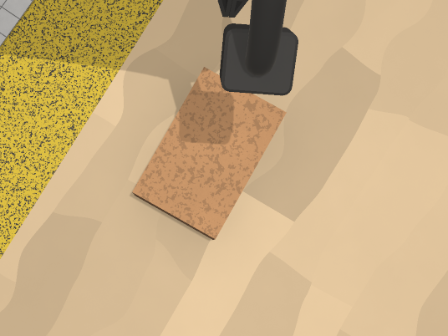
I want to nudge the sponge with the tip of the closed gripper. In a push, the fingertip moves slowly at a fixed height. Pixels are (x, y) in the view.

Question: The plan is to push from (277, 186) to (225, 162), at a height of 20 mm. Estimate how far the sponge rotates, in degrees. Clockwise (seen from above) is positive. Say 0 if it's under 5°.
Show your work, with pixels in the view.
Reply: In the view, it goes mostly left.
The center of mass is at (208, 155).
The push's line passes through the center of mass.
Pushing left, through the center of mass, slides it with almost no turn.
Answer: 0
